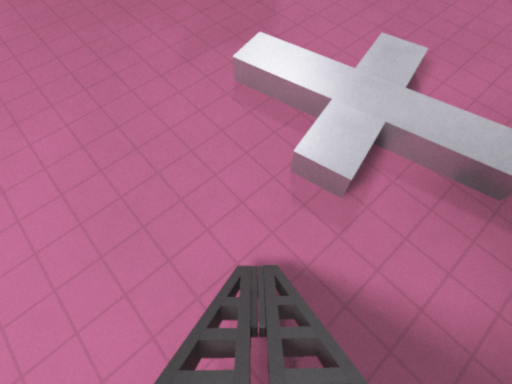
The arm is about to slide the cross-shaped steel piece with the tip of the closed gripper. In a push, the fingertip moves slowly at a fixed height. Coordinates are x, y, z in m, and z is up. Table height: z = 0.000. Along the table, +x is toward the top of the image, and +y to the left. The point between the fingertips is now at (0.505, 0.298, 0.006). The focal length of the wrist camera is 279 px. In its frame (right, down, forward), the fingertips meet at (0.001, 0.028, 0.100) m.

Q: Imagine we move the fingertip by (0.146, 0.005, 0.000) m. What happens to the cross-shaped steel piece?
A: It slides, and turns clockwise by about 20° (seen from above).
